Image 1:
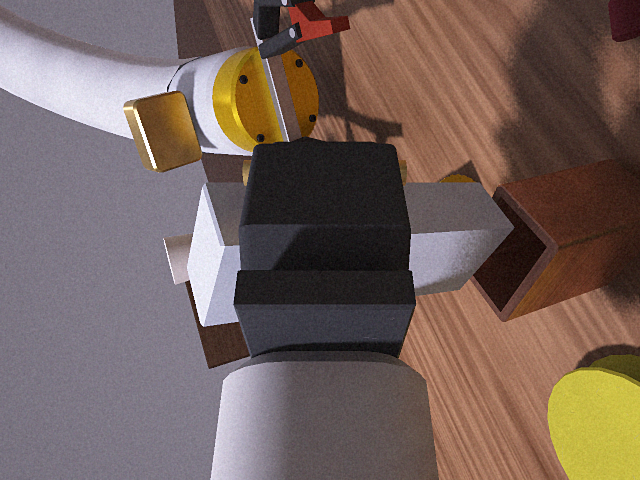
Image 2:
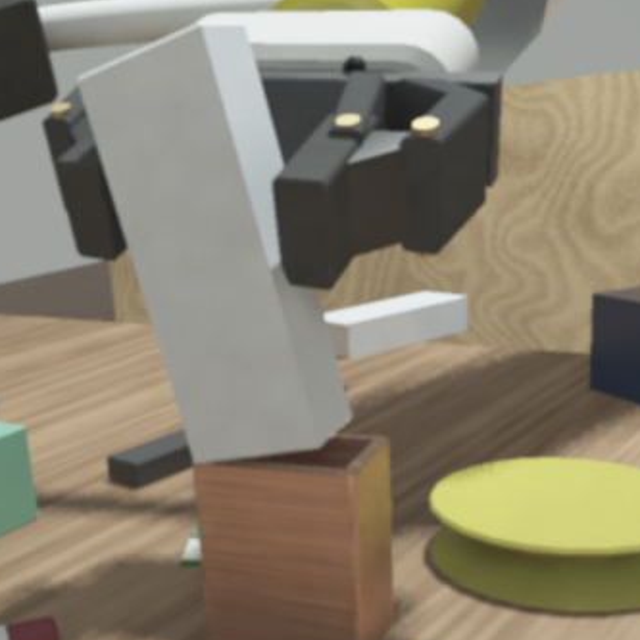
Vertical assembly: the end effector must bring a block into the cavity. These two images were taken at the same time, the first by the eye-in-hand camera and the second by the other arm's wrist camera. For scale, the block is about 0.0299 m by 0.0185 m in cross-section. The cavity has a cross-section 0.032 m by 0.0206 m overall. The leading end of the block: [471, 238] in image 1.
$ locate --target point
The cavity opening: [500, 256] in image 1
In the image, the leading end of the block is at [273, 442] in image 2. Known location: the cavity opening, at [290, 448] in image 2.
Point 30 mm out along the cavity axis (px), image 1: [417, 281]
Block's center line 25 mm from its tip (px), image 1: [407, 242]
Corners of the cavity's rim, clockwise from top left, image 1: [500, 196], [547, 246], [500, 312], [464, 264]
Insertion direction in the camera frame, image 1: [0.91, -0.23, 0.33]
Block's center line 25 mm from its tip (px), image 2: [241, 332]
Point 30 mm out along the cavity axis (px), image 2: [282, 317]
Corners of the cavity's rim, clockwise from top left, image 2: [206, 458], [243, 431], [374, 439], [345, 469]
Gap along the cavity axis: 5 mm
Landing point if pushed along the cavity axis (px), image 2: [275, 462]
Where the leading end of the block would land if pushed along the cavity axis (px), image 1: [482, 234]
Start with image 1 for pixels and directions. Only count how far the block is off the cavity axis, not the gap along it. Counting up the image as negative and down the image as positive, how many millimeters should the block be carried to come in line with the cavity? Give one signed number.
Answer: +8 mm
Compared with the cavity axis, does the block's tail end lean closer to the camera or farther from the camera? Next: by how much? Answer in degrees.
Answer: 10 deg closer
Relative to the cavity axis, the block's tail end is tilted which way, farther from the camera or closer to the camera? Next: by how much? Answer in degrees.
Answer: 10 deg closer
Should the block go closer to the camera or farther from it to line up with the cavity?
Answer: Closer
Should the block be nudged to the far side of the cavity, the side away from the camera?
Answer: No
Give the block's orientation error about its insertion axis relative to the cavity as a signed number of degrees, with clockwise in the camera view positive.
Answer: 3°
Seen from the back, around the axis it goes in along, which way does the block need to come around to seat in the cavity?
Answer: Counterclockwise
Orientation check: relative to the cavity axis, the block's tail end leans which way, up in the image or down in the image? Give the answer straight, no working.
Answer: Up
